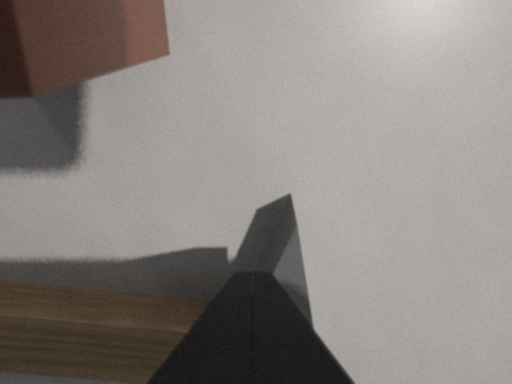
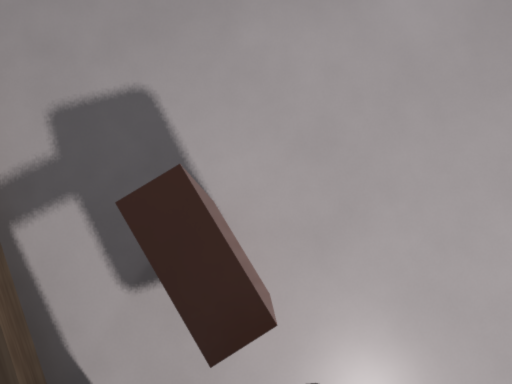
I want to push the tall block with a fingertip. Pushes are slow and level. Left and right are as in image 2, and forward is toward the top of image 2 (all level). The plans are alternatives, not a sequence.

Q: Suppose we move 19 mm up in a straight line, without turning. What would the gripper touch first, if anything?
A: Nothing

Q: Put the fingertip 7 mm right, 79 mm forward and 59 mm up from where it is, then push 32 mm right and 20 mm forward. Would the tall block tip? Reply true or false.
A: true

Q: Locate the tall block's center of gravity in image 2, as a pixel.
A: [212, 260]
